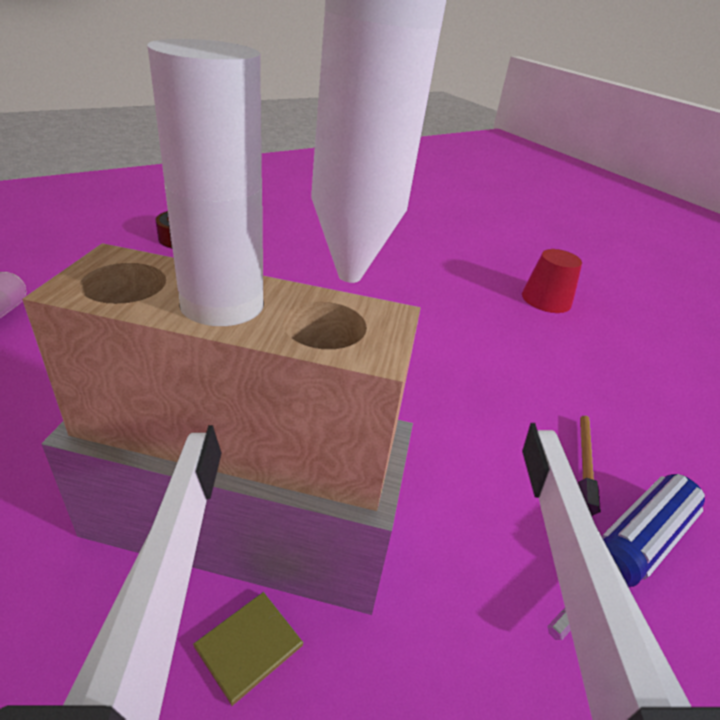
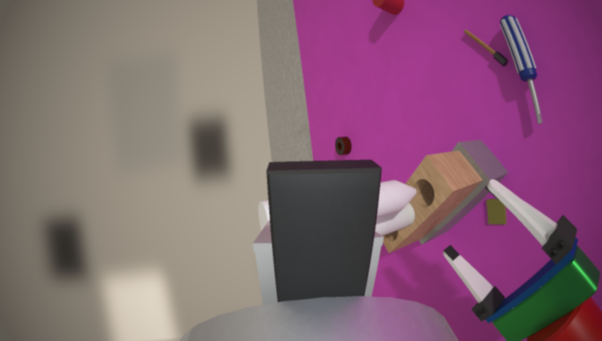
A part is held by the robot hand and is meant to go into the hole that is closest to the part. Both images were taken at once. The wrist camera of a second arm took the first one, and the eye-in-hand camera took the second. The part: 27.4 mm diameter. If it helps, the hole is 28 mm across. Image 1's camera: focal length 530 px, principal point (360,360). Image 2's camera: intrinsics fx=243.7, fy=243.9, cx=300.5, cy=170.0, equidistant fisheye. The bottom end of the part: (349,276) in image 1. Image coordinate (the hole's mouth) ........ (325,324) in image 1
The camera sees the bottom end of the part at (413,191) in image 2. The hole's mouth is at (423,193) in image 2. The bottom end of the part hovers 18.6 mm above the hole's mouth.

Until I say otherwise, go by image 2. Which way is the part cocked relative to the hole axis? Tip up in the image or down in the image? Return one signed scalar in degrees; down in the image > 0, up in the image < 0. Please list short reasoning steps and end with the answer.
Tip at (413,191)
50 mm back along its center line: (372,201)
If it were straight, that would be at (372,202)
The difference has a component of 1.4 px up in the image
At about 1.26 px/mm, that's 1.4 / 1.26 = 1.1 mm
Its rear end leans asin(1.1 / 50) = 1° that way, so its tip points down in the image
Final answer: 1
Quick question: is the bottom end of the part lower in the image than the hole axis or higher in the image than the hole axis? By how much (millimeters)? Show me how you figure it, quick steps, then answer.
Tip at (413,191), hole at (423,193)
Gap along the axis ≈ 18.6 mm
Pushed straight in, it lands at (426,188)
Its miss has a component of 4.1 px up in the image
Scale that way ≈ 1.03 px/mm
Offset = 4.1 / 1.03 = 4.0 mm
Final answer: 4.0 mm higher
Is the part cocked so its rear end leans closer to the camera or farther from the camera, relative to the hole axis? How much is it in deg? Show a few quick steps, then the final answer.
If it were straight, the part would be seen about 43° from end-on
It's seen about 42° from end-on
Its rear end leans 43 - 42 = 1° closer to the camera, so its tip points farther from the camera
Final answer: 1° closer
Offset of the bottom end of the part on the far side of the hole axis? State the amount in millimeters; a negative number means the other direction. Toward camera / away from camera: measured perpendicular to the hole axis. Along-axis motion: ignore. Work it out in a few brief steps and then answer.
Image 2: tip at (413,191), hole at (423,193)
Image 1: tip at (349,276), hole at (325,324)
Let g be the gap along the axis, d the offset away from image 2's camera, and s the offset downward in image 2
s ≈ -3.9 mm
In image 2 it looks 8.3 mm out along the axis: 0.66 g + 0.75 d + 0.01 s = 8.3
In image 1 it looks 6.5 mm across the axis (right is positive): -0.78 d - 0.63 s = 6.5
Solving: g = 18.5 mm, d = -5.2 mm
Final answer: -5.2
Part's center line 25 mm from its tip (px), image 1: (359,199)
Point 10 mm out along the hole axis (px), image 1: (327,298)
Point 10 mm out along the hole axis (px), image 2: (416,195)
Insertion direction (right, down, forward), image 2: [0.92, -0.13, 0.37]
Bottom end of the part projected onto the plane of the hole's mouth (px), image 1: (344,326)
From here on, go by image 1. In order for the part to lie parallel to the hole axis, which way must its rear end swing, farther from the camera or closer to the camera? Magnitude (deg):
1° closer
